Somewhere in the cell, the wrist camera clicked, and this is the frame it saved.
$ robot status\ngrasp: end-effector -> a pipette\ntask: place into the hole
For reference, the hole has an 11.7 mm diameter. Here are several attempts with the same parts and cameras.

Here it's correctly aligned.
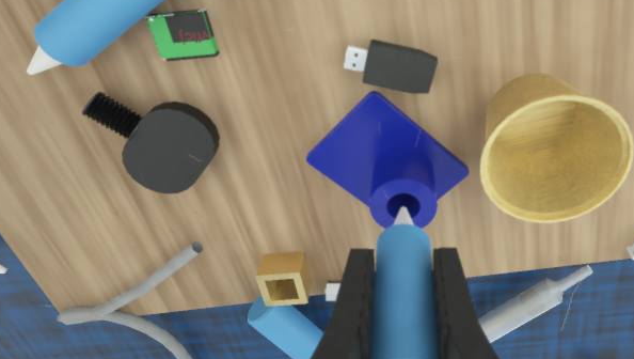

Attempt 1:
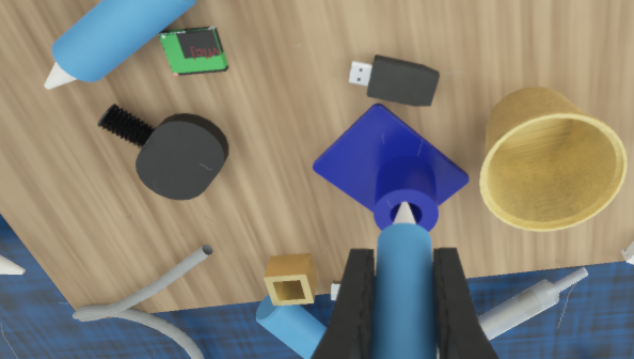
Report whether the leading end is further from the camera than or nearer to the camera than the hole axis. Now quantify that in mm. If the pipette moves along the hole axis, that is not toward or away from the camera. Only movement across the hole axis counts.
9 mm nearer
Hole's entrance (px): (406, 215)
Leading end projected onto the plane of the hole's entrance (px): (404, 194)

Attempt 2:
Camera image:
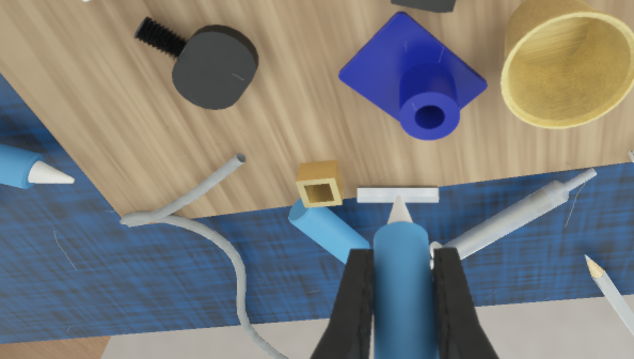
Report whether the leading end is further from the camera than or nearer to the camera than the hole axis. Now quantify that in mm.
7 mm further
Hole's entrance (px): (429, 117)
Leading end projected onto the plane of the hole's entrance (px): (398, 132)

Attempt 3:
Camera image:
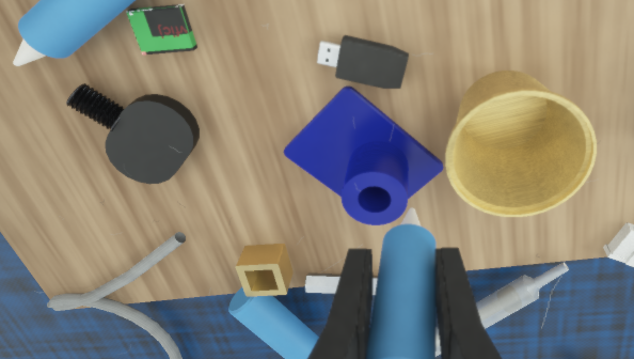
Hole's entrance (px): (374, 199)
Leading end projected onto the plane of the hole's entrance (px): (412, 201)

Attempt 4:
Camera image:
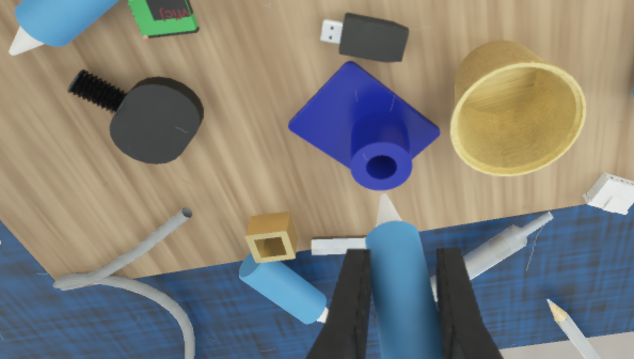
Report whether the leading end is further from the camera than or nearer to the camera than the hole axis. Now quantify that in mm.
5 mm nearer
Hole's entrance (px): (381, 167)
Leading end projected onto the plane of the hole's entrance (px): (381, 156)

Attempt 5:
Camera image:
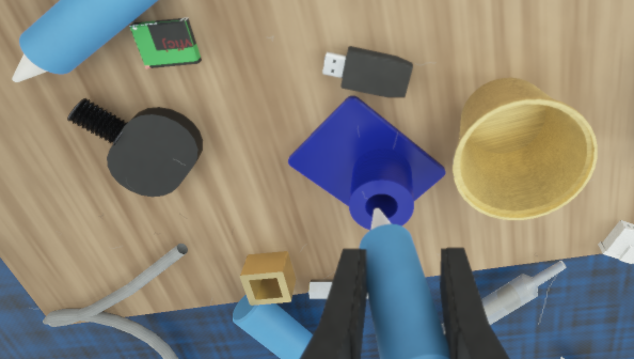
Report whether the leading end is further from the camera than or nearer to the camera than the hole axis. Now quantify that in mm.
4 mm nearer
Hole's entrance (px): (381, 206)
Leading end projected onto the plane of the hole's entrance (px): (377, 197)

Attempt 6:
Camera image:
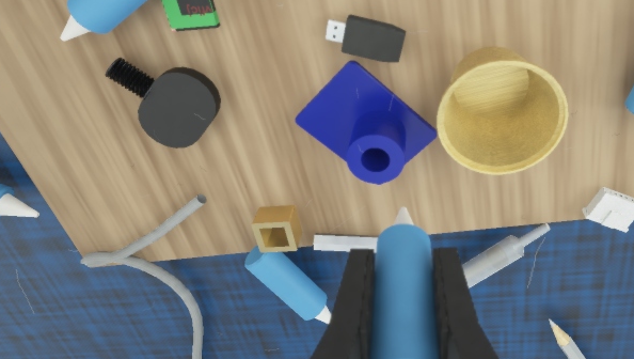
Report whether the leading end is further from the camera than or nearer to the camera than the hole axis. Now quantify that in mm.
2 mm nearer
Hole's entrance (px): (375, 160)
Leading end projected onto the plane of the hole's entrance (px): (405, 159)

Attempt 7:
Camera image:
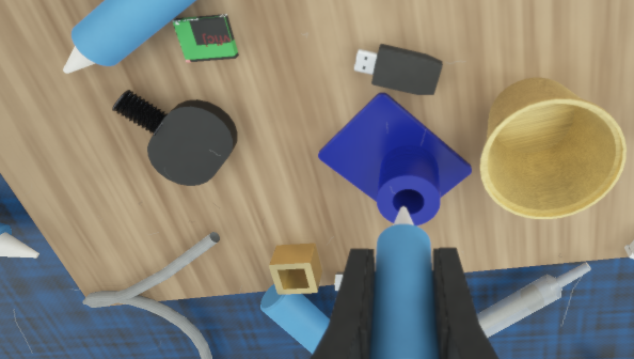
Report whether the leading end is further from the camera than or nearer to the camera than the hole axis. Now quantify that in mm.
5 mm nearer
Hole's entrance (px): (408, 202)
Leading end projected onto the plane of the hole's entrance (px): (404, 191)
